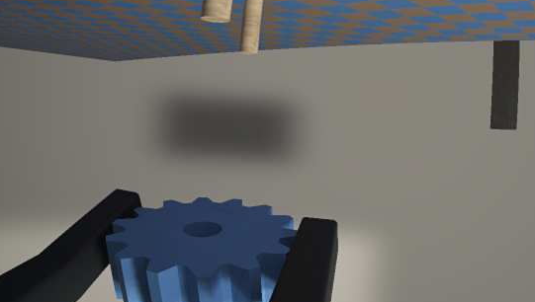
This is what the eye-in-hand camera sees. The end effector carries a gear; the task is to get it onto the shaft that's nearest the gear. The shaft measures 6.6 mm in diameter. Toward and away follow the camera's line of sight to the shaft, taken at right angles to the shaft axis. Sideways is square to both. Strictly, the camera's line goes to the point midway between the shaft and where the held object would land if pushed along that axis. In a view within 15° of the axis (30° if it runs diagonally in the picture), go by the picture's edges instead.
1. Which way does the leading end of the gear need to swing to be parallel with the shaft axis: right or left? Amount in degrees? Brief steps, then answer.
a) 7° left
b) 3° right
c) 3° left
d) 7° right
Leading end at (202, 228)
10 mm back along its center line: (206, 269)
If it were straight, that would be at (203, 271)
The difference has a component of 2.6 px right
At about 4.39 px/mm, that's 2.6 / 4.39 = 0.6 mm
Its rear end leans asin(0.6 / 10) = 3° that way, so its leading end points left
Answer: b
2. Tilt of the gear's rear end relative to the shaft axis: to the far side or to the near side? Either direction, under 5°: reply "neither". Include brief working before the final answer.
Leading end at (202, 228)
10 mm back along its center line: (206, 269)
If it were straight, that would be at (203, 271)
The difference has a component of 1.9 px to the far side
At about 1.62 px/mm, that's 1.9 / 1.62 = 1.2 mm
Its rear end leans asin(1.2 / 10) = 7° that way, so its leading end points to the near side
Answer: far side
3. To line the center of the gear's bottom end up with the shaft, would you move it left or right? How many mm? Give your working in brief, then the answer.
Leading end at (202, 228), shaft at (215, 19)
Gap along the axis ≈ 45.4 mm
Pushed straight on, it lands at (213, 18)
Its miss has a component of 2.1 px left
Scale that way ≈ 4.53 px/mm
Offset = 2.1 / 4.53 = 0.5 mm
Answer: right, 0.5 mm
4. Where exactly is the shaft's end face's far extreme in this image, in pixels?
(214, 22)
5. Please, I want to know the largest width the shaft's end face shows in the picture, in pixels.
29 px
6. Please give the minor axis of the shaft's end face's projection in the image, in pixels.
6 px
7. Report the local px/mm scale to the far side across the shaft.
0.9
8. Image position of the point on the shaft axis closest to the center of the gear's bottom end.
(204, 227)
